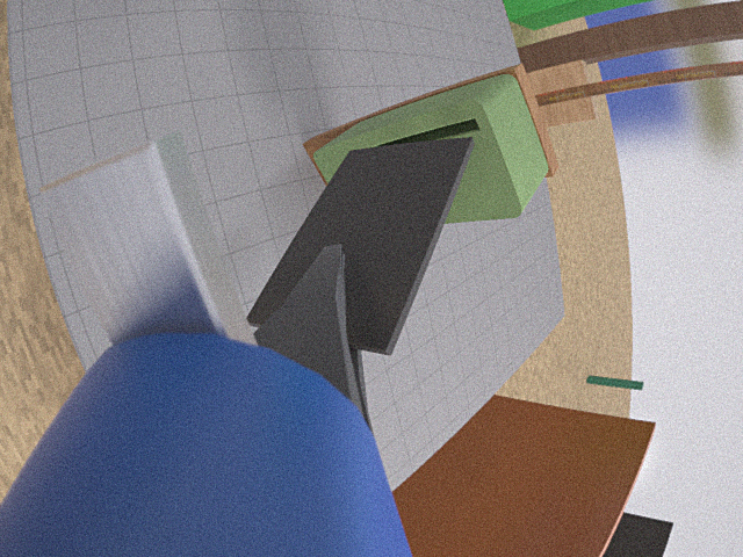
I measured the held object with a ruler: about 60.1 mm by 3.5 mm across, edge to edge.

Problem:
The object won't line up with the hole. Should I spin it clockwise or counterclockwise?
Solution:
Spin it 11.4° counterclockwise.
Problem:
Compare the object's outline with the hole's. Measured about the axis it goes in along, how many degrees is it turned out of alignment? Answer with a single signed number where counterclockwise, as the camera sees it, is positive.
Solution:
-11.4 degrees
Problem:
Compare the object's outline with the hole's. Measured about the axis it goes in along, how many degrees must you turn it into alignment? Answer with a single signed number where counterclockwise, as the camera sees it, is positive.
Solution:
+11.4 degrees
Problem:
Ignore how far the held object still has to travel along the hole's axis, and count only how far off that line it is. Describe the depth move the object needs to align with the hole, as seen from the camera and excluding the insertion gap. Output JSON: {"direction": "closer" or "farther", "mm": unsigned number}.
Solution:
{"direction": "farther", "mm": 5.0}
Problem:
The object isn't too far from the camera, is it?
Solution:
No, it isn't.
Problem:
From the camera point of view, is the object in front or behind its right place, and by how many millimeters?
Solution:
In front, 5.0 mm
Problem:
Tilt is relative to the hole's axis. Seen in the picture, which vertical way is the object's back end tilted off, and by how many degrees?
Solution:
Down, 15.8°
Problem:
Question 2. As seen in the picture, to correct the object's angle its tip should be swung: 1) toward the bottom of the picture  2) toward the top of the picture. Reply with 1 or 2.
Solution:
1
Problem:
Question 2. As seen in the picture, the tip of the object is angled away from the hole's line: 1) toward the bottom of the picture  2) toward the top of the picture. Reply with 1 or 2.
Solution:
2
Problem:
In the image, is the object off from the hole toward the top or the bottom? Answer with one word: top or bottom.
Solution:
top
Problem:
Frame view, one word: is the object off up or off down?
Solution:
up
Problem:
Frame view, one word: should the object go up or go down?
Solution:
down
